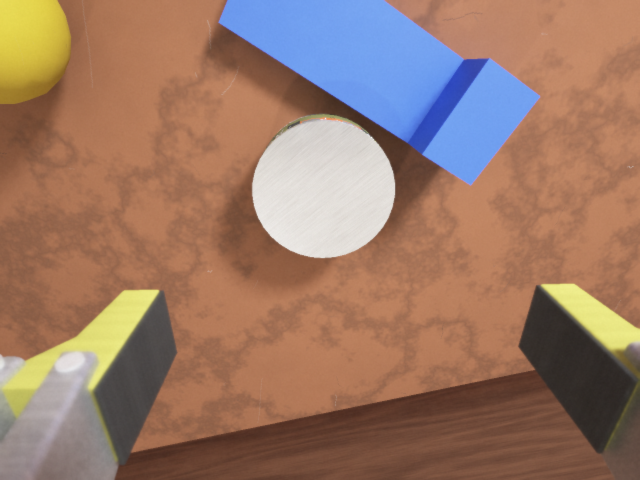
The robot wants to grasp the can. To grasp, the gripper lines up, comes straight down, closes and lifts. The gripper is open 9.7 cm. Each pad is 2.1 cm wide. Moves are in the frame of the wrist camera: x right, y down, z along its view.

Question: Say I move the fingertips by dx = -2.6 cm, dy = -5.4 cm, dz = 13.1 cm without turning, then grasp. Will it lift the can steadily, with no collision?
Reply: No.

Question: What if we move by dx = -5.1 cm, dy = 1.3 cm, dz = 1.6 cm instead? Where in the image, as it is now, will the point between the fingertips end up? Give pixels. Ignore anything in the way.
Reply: [186, 348]

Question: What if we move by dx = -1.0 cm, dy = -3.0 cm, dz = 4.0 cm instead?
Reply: [314, 219]

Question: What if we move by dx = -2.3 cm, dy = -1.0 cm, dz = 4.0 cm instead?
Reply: [280, 270]

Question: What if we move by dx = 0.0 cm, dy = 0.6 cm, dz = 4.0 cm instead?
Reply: [341, 313]
